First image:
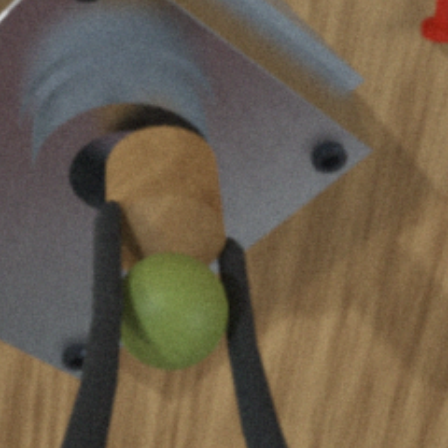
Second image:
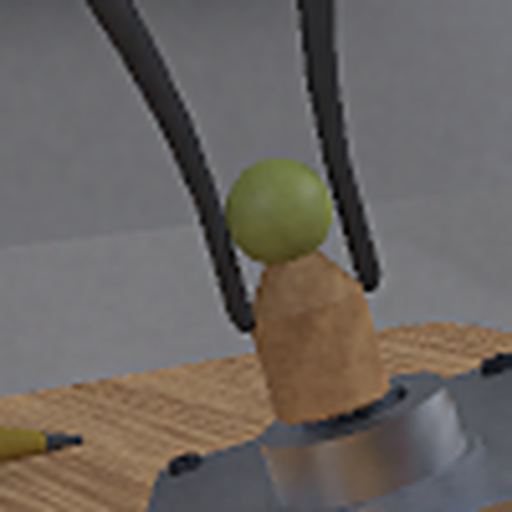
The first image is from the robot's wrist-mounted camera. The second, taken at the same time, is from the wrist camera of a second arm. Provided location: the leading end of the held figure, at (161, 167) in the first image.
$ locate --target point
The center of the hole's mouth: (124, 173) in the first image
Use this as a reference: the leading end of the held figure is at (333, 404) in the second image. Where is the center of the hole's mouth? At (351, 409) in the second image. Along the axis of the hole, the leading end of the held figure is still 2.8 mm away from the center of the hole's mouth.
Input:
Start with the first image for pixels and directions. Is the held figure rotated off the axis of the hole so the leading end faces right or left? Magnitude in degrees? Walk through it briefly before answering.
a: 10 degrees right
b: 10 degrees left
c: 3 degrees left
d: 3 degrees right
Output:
Leading end at (161, 167)
30 mm back along its center line: (171, 326)
If it were straight, that would be at (183, 327)
The difference has a component of 12.0 px left
At about 7.98 px/mm, that's 12.0 / 7.98 = 1.5 mm
Its back end leans asin(1.5 / 30) = 3° that way, so its leading end points right
So: d
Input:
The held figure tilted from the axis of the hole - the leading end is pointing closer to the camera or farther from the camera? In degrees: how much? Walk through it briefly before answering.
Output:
If it were straight, the held figure would be seen about 42° from end-on
It's seen about 41° from end-on
Its back end leans 42 - 41 = 1° closer to the camera, so its leading end points farther from the camera
So: farther, 1 degree
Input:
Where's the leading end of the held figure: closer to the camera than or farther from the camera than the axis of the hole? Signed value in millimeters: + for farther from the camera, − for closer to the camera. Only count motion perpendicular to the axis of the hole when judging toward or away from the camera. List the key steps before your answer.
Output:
The first image: leading end at (161, 167), hole at (124, 173)
The second image: leading end at (333, 404), hole at (351, 409)
Let g be the gap along the axis, d the offset away from the first image's camera, and s the offset to the right in the first image
s ≈ 5.7 mm
In the first image it looks -0.4 mm out along the axis: 0.68 g + 0.74 d - 0.02 s = -0.4
In the second image it looks 1.3 mm out along the axis: 0.97 g + 0.17 d - 0.16 s = 1.3
Solving: g = 2.8 mm, d = -3.0 mm
So: -3.0
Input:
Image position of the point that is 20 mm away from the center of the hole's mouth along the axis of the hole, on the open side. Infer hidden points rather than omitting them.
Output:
(133, 273)
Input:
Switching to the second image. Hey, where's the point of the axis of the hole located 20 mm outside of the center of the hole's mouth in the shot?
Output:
(305, 275)
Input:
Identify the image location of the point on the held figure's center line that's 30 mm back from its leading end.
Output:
(273, 194)
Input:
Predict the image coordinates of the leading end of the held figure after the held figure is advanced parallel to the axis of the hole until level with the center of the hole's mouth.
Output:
(340, 424)
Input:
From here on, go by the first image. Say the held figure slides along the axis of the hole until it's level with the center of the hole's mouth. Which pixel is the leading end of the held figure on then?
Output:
(159, 154)
